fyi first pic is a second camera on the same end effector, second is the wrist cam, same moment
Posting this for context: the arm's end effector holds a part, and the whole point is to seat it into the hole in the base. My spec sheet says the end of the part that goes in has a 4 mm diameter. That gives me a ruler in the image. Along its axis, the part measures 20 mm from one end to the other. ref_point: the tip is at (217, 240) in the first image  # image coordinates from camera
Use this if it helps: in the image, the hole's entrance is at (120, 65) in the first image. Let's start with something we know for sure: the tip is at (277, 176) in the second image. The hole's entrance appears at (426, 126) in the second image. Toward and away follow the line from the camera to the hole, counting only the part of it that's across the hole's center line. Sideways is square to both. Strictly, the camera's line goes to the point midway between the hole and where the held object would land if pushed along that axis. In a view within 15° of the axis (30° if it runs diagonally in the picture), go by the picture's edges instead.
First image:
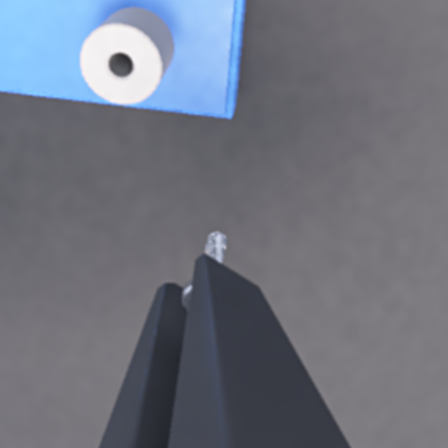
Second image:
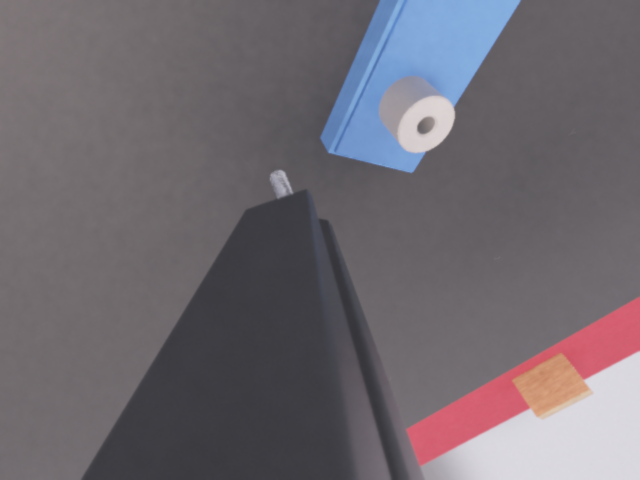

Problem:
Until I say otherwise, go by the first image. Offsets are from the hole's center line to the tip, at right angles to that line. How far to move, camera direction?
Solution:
25.3 mm toward the camera.
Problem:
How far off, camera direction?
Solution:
25.3 mm too far from the camera.
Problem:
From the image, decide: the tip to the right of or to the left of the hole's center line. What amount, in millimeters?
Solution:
31.0 mm right
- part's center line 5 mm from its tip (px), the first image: (214, 254)
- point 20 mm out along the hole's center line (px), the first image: (86, 105)
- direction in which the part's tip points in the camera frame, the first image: [0.13, -0.46, 0.88]
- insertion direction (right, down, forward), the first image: [0.13, -0.46, 0.88]
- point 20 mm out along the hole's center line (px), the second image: (469, 169)
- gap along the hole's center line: 2.7 mm
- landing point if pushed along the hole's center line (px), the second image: (275, 170)
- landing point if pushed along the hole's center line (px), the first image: (219, 232)
